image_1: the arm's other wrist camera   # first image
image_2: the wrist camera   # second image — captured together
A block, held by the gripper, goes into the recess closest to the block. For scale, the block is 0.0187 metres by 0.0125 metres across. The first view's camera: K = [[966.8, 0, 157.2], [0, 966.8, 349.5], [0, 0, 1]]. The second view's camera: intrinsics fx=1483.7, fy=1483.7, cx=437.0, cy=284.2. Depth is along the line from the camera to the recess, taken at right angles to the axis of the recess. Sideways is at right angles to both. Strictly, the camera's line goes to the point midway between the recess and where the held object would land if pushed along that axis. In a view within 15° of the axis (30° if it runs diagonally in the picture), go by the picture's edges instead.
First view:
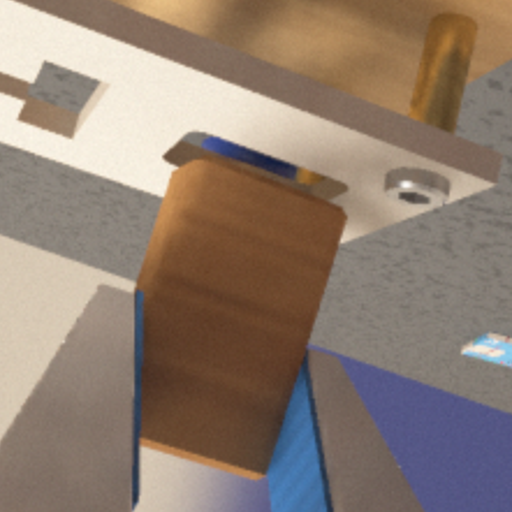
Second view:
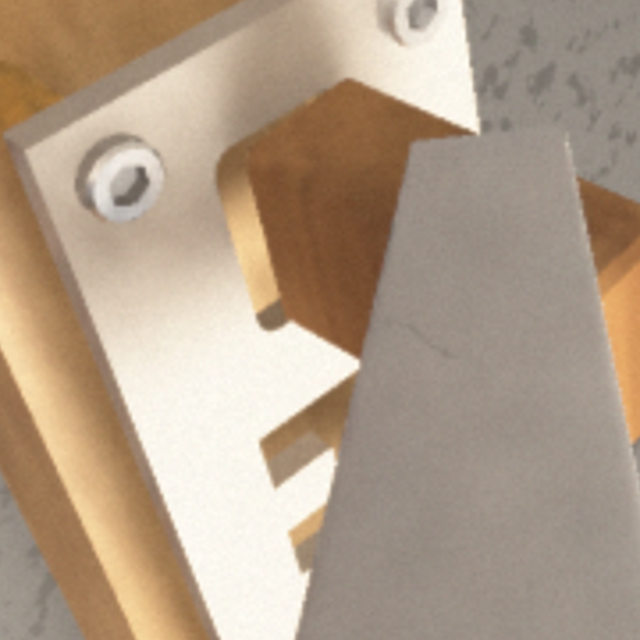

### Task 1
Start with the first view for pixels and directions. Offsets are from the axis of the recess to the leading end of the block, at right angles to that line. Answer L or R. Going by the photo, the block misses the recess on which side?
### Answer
R
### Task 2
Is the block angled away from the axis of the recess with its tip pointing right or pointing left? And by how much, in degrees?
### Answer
4 degrees right
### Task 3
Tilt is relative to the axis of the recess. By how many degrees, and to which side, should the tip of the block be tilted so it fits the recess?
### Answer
4° to the left
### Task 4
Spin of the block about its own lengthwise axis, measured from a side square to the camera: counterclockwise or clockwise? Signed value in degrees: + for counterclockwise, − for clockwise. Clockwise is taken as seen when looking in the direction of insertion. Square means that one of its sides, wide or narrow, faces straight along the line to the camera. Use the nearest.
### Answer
-17
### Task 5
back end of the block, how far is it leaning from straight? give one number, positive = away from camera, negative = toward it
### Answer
+6°
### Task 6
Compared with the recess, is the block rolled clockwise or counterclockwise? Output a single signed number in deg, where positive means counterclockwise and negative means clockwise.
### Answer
0
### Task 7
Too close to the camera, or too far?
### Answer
Too far.
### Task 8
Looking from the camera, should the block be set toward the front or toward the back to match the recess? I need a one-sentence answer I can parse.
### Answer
It should be set toward the front.
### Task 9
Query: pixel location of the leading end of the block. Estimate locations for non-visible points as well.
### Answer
(260, 187)
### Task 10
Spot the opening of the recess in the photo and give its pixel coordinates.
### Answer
(253, 172)
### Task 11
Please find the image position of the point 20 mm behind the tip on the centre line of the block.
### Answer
(206, 354)
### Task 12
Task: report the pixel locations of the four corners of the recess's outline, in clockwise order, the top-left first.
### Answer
(157, 159), (192, 127), (356, 187), (305, 211)
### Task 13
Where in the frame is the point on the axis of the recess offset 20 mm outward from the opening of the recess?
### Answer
(210, 343)
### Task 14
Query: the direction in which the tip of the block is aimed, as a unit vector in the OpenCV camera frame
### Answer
[0.30, -0.95, 0.03]
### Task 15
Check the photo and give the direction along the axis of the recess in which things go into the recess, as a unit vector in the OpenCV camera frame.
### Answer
[0.25, -0.96, 0.14]
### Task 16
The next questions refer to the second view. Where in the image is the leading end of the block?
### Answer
(313, 199)
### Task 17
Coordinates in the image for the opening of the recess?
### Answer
(301, 214)
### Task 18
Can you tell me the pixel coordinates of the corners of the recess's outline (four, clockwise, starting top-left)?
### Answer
(208, 159), (341, 79), (380, 261), (262, 341)
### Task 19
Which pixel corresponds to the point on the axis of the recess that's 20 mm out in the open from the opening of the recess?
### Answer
(465, 323)
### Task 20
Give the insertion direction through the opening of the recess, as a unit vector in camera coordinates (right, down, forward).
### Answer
[-0.66, -0.43, 0.61]
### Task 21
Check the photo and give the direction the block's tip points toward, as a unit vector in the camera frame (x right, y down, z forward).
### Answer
[-0.75, -0.39, 0.54]
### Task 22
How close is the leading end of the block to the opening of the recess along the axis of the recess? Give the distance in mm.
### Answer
1.0 mm
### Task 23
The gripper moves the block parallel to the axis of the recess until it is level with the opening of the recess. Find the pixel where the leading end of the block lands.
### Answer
(306, 194)
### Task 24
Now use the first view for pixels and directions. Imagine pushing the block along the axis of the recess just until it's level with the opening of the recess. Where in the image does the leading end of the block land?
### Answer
(262, 179)
